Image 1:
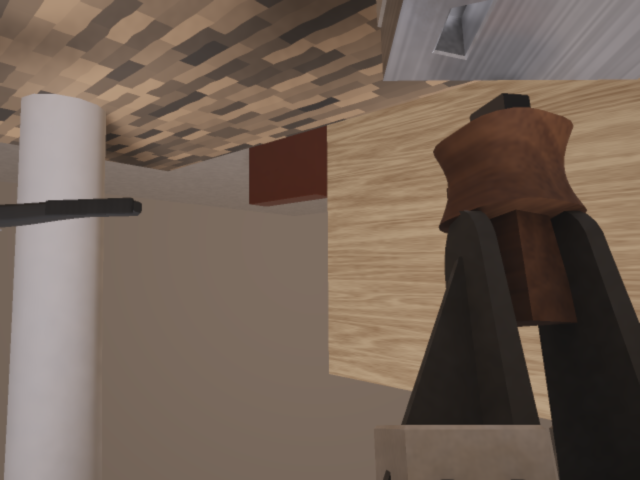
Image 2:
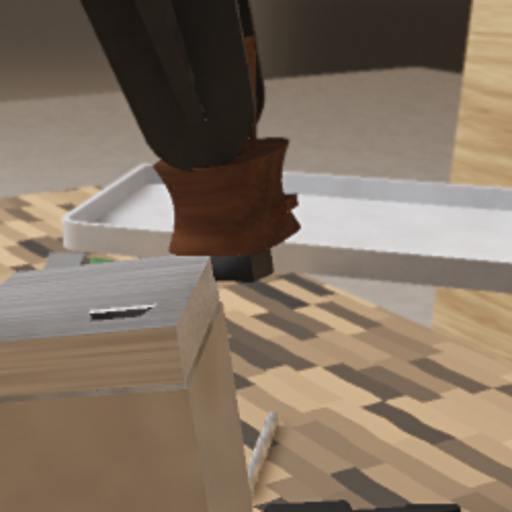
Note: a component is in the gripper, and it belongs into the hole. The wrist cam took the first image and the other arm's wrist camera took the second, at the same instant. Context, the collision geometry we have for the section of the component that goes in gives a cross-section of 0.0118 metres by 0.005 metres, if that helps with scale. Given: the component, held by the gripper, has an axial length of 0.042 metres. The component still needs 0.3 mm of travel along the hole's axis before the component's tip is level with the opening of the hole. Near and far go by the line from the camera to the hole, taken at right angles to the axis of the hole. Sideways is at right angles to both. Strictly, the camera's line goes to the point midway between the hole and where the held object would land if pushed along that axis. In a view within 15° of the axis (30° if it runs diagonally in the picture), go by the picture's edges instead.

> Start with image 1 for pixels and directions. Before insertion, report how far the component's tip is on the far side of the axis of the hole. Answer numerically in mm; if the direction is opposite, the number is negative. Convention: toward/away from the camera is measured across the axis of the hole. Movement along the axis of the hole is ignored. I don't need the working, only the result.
+25

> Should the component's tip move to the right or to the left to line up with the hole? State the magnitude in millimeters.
left, 4 mm

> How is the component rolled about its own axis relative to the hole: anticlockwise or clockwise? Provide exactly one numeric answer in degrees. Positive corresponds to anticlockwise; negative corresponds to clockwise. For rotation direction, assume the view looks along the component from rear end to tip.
-24

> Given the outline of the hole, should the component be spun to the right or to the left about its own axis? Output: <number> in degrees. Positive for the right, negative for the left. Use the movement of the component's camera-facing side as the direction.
-24

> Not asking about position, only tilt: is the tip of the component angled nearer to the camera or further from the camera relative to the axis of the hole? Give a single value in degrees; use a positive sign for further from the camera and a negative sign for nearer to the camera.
+1
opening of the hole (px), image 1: (460, 32)
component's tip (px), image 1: (494, 106)
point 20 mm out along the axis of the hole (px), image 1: (472, 155)
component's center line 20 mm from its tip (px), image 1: (505, 202)
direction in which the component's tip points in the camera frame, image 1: [0.00, -0.97, 0.26]
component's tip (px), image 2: (240, 277)
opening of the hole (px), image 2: (118, 313)
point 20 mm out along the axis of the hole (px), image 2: (98, 205)
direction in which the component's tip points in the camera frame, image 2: [0.19, 0.90, 0.39]
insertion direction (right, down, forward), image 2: [0.16, 0.91, 0.39]
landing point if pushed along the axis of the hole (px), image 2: (240, 279)
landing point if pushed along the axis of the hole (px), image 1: (494, 105)
